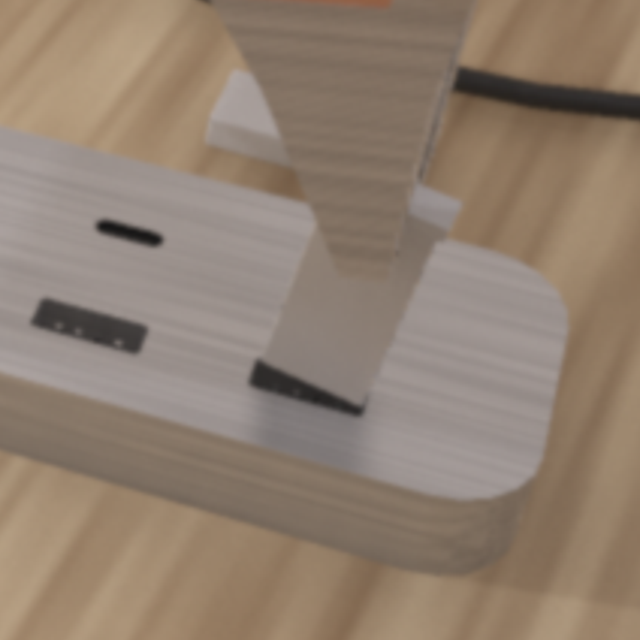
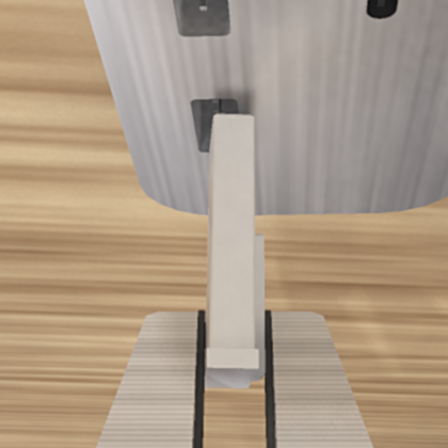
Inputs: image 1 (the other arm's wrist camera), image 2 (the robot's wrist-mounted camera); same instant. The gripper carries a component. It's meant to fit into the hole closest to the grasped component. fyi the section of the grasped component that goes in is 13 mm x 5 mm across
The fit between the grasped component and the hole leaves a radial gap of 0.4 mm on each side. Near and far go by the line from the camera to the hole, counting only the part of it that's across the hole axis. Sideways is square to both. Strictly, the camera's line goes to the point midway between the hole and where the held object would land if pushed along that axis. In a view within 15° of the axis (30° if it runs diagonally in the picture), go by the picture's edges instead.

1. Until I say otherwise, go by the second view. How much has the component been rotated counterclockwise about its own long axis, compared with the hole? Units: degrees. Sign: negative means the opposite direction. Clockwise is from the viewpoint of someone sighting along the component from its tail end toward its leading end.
-6.5
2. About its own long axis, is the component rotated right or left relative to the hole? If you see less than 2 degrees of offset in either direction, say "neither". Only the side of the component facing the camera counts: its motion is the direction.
right
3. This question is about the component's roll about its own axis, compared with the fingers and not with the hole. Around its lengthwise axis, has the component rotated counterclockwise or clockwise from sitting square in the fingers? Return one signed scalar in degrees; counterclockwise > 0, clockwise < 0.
-3.7
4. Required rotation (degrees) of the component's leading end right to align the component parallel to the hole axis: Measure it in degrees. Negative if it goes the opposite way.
-0.1
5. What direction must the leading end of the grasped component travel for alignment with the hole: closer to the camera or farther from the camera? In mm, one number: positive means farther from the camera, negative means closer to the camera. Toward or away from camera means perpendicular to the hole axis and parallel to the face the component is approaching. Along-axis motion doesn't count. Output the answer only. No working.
0
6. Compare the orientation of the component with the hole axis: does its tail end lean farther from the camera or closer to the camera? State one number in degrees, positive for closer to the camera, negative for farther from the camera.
-6.5
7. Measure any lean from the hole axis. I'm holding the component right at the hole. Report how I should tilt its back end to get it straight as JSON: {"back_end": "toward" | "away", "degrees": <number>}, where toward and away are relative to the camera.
{"back_end": "toward", "degrees": 6.5}
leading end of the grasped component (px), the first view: (316, 372)
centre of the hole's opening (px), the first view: (309, 386)
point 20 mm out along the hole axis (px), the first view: (339, 260)
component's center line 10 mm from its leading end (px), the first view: (340, 314)
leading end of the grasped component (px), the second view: (230, 133)
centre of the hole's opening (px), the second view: (217, 126)
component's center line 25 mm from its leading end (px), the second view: (229, 334)
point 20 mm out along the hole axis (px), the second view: (214, 277)
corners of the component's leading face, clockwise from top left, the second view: (213, 112), (254, 113), (246, 153), (209, 152)
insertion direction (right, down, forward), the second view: [0.00, -0.83, 0.55]
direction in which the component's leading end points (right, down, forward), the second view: [0.01, -0.89, 0.45]
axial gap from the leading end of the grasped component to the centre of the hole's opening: 1 mm
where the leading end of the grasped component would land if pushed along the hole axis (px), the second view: (230, 128)
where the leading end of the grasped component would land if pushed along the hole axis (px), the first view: (315, 377)
